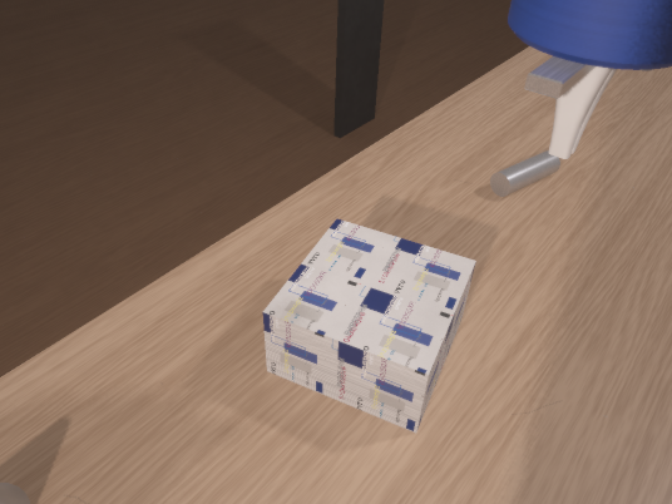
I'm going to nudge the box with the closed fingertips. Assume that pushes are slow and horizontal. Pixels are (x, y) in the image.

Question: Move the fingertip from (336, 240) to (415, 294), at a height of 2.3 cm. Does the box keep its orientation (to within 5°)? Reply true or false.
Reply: false
